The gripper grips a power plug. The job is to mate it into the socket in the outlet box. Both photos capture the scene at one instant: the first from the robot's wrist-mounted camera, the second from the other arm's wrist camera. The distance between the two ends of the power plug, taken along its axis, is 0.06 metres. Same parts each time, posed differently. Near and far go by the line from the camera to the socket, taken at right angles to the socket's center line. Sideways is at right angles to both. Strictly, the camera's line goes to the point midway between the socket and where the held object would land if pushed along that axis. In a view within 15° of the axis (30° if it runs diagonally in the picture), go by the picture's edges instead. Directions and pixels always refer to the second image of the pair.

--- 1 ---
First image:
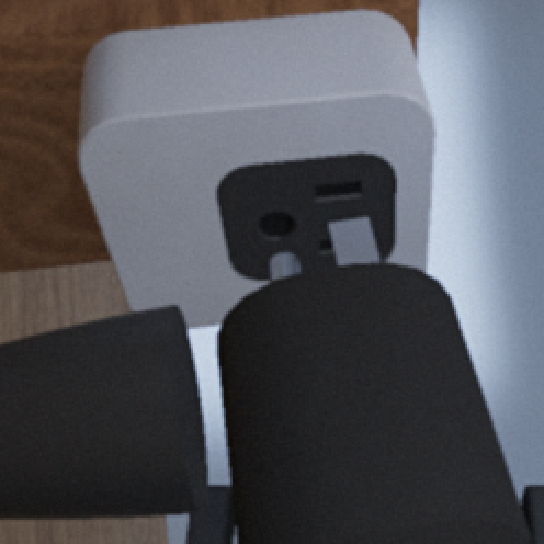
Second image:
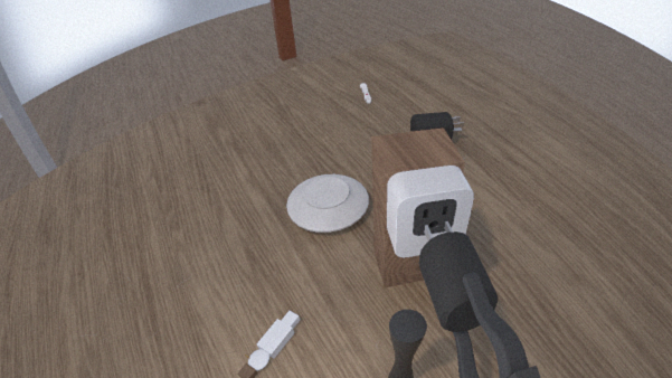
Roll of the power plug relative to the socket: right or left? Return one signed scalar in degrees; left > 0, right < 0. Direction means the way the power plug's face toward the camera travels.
1
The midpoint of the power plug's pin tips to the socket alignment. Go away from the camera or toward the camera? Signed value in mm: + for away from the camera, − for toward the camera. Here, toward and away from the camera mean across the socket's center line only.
1.7
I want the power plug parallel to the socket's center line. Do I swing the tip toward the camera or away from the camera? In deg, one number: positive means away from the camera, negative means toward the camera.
-2
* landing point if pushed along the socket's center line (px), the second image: [429, 218]
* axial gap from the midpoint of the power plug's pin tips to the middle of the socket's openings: 11.7 mm

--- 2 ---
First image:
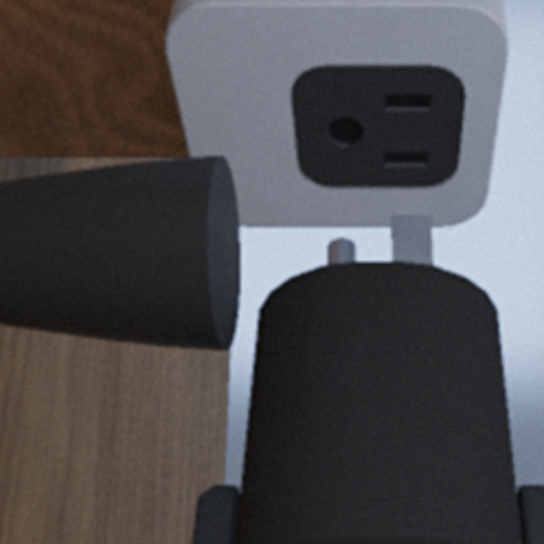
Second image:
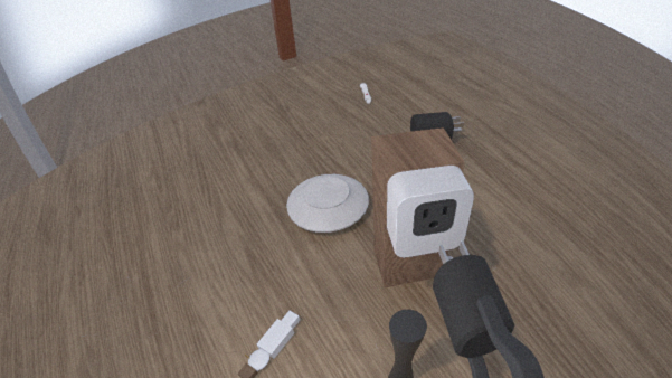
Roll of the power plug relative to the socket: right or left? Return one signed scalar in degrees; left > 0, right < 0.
0
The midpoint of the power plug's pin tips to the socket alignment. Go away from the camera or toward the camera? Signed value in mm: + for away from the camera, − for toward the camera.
0.0
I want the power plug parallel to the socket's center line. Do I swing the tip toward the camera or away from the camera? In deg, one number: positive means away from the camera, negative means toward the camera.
0
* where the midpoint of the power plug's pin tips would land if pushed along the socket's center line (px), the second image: [434, 218]
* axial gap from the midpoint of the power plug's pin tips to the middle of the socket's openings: 27.6 mm

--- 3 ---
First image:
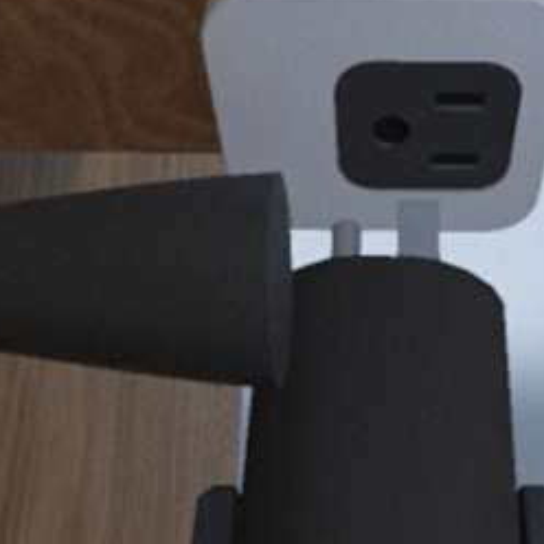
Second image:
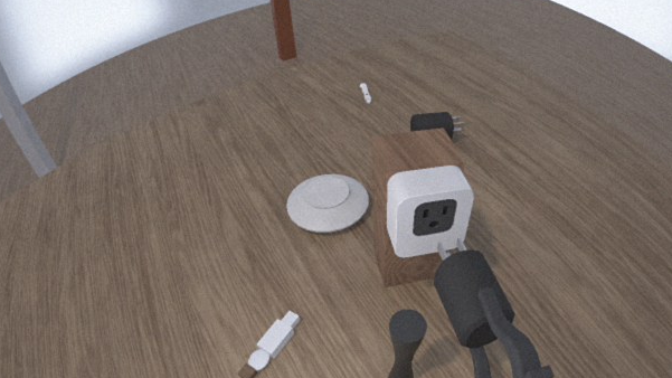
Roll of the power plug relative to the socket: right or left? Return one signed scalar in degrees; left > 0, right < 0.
0
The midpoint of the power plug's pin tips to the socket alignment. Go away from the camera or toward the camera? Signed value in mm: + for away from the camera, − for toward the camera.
-7.1
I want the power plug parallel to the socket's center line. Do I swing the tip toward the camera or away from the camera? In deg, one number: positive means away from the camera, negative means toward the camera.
2
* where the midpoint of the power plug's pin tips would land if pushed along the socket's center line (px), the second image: [437, 225]
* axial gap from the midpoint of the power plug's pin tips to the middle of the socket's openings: 19.6 mm

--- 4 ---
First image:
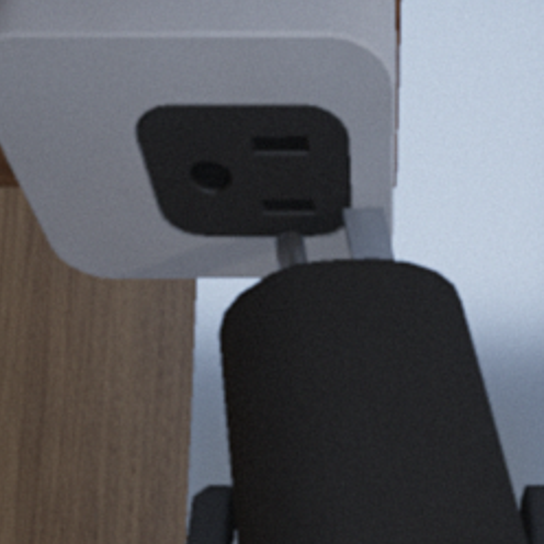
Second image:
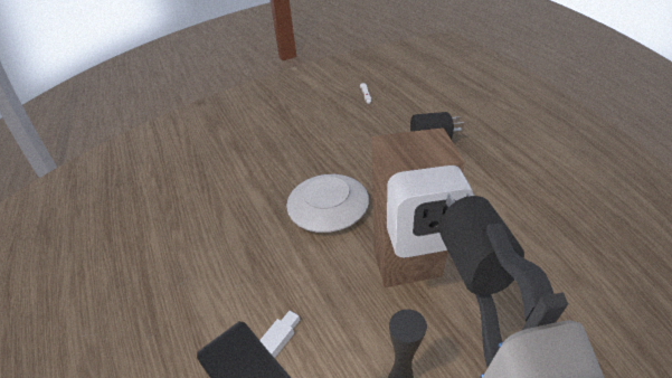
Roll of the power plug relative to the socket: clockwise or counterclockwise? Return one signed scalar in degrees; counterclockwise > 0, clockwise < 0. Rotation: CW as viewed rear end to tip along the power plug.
-8
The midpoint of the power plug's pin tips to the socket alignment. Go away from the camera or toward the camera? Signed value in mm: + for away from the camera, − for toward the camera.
5.1
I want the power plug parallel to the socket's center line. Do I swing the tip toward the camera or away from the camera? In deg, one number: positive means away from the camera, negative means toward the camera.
-9
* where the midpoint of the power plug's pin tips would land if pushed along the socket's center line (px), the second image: [454, 203]
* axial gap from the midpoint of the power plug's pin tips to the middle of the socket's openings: 1.6 mm

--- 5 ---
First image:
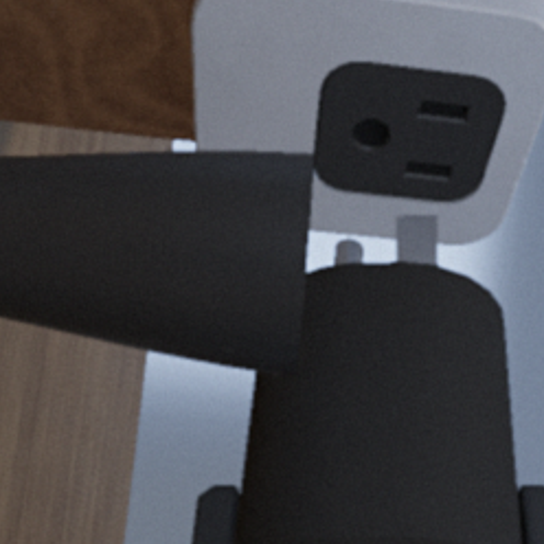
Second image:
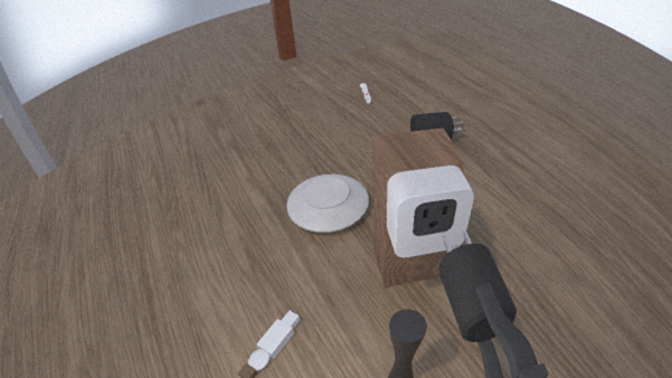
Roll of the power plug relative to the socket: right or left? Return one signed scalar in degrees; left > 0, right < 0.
11
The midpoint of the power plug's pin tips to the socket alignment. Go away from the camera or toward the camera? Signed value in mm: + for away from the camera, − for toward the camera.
-4.9
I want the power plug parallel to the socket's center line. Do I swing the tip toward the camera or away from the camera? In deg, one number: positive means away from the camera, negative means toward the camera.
1
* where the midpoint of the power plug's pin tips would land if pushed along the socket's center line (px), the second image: [444, 219]
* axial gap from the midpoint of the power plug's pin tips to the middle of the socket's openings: 18.3 mm

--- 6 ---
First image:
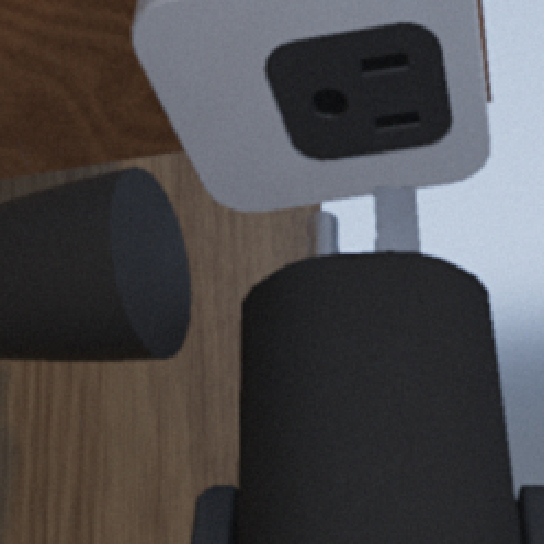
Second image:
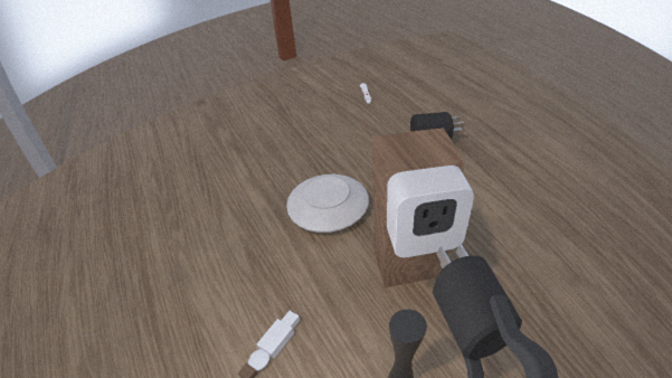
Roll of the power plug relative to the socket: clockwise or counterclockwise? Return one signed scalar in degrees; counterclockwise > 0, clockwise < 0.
-11
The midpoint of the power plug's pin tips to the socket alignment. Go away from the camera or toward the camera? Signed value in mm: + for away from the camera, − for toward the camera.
1.3
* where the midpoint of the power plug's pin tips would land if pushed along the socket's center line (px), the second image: [430, 218]
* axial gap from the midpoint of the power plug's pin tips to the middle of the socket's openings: 29.5 mm
